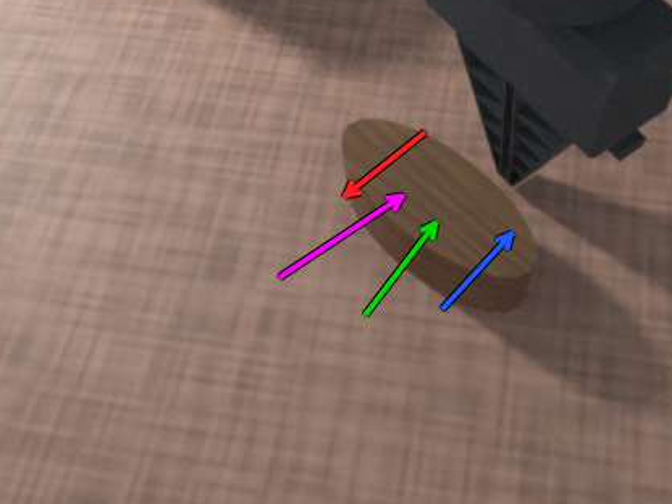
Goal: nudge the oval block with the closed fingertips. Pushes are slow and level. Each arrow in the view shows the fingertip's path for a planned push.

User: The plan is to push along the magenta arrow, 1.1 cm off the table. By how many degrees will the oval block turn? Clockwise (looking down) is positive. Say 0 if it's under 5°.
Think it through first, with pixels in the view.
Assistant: The push goes from (280, 276) to (402, 196).
In the view, it goes mostly right.
The center of mass is at (433, 214). Projected to the push's height, it's at (433, 222).
The push's line passes above the center of mass.
Pushing right, above the center of mass, turns it clockwise.
Answer: 21
